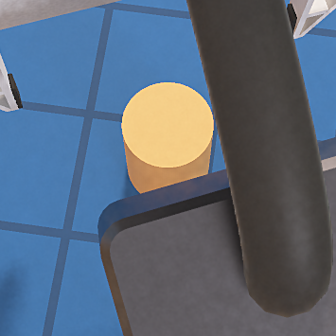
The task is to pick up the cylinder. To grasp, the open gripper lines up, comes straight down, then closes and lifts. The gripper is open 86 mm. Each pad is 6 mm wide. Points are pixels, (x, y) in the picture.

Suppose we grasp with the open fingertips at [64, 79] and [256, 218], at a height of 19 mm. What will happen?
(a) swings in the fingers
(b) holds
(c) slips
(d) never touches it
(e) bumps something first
b
